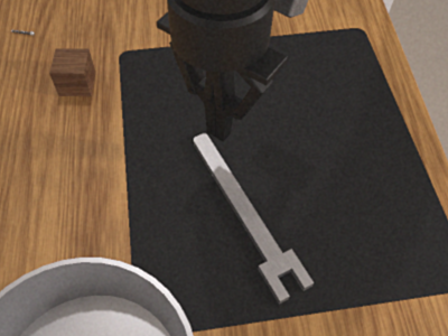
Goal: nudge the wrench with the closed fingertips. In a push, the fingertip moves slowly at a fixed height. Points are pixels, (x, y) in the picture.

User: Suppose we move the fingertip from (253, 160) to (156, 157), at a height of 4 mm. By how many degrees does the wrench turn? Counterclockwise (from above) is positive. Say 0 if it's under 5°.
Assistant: 24
